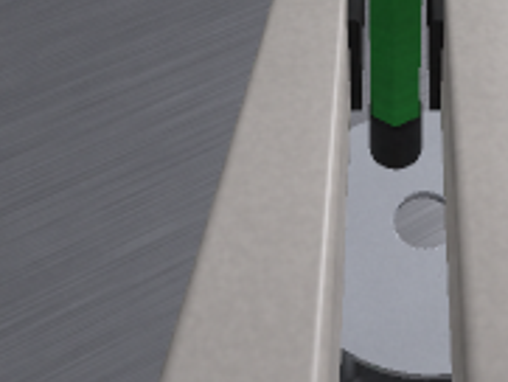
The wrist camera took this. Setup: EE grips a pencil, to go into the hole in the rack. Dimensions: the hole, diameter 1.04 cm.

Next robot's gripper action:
Shift the pencil 4.8 mm to the right and 2.8 mm further from the camera. Then push it straight in.
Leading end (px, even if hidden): [395, 151]
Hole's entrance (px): [424, 219]
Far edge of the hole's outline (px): [424, 192]
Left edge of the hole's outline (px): [393, 219]
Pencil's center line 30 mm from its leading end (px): [395, 12]
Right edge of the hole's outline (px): [456, 220]
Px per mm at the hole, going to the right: 6.0
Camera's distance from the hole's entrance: 18.0 cm
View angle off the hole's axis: 33°
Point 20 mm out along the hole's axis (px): [427, 146]
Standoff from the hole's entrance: 22.4 mm
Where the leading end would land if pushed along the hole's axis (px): [395, 234]
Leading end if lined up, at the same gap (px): [427, 136]
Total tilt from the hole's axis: 0°
